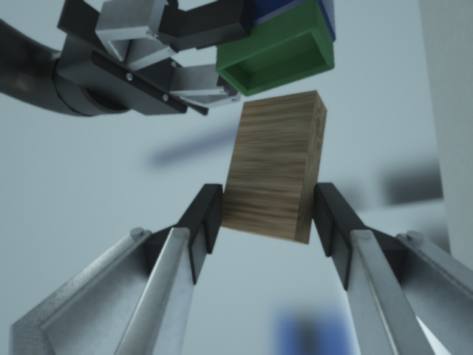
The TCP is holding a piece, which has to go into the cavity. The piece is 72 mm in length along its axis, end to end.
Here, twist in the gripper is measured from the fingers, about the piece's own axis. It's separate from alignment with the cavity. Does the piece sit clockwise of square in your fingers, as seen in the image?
No
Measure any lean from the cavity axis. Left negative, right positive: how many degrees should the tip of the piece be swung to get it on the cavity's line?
-10°
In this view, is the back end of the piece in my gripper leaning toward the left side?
Yes
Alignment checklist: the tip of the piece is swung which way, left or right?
right
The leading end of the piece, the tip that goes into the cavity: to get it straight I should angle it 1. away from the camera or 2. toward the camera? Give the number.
2
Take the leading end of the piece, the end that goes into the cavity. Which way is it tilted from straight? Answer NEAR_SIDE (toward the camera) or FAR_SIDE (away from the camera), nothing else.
FAR_SIDE
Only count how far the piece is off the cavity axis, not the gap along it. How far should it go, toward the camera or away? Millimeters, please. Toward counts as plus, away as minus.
+10.9 mm
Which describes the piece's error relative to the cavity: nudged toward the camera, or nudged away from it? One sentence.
It's nudged away from the camera.
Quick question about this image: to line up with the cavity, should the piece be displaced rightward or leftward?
It should be displaced leftward.
